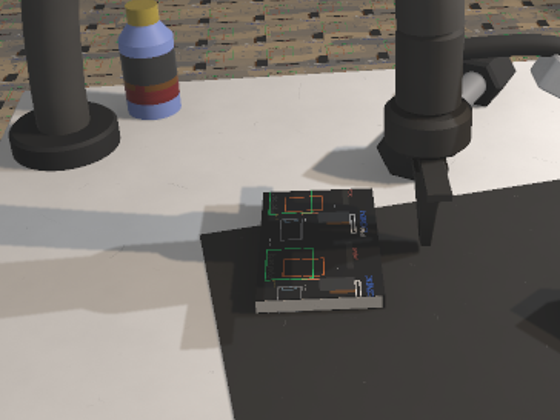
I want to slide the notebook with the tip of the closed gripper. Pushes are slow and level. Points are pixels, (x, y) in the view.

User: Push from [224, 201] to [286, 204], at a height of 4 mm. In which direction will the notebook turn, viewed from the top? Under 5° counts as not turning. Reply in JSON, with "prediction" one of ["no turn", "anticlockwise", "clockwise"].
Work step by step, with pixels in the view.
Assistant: In the view, it goes mostly right.
The center of mass is at [319, 245].
The push's line passes above the center of mass.
Pushing right, above the center of mass, turns it clockwise.
Answer: {"prediction": "clockwise"}
